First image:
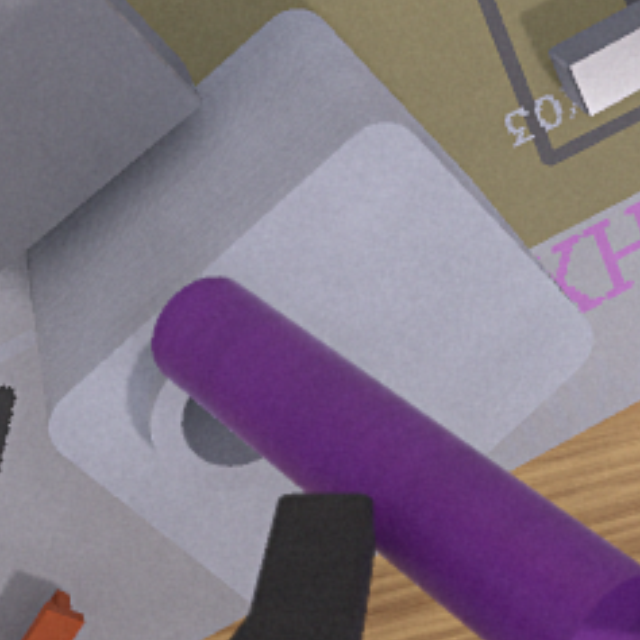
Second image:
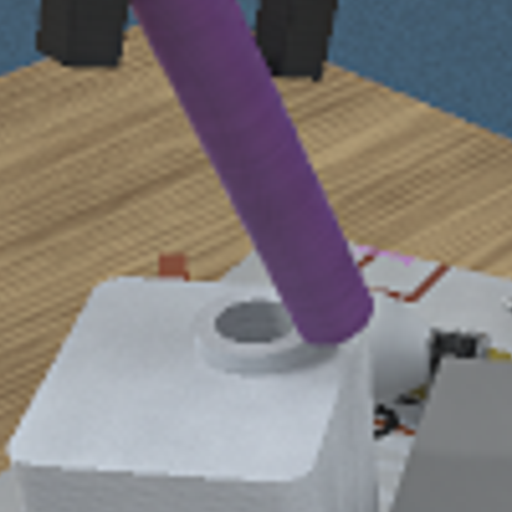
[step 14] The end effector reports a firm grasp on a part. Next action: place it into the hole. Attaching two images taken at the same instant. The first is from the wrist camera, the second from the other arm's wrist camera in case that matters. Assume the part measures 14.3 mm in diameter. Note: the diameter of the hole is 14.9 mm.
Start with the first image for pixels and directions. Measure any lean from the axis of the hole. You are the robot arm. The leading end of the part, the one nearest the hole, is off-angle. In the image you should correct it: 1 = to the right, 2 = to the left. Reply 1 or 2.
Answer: 1
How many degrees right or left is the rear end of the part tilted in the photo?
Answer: 20° right.
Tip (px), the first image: (203, 330)
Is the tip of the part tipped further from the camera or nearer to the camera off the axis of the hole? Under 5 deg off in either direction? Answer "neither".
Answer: Nearer
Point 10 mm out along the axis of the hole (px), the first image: (252, 455)
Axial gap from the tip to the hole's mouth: 6.4 mm
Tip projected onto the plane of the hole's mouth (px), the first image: (196, 307)
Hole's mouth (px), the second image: (256, 321)
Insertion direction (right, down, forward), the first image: [-0.35, -0.30, 0.89]
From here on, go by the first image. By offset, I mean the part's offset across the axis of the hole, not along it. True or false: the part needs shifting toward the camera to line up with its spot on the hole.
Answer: False
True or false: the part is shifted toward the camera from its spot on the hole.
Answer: True
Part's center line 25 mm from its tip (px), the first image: (314, 415)
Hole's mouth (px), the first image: (238, 416)
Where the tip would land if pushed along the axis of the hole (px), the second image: (337, 347)
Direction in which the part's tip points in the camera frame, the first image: [-0.66, -0.26, 0.70]
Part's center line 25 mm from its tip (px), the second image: (281, 205)
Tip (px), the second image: (335, 315)
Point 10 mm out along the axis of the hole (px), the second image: (251, 270)
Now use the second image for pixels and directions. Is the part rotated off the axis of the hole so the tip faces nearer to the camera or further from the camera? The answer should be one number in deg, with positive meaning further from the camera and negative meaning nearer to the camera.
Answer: 12
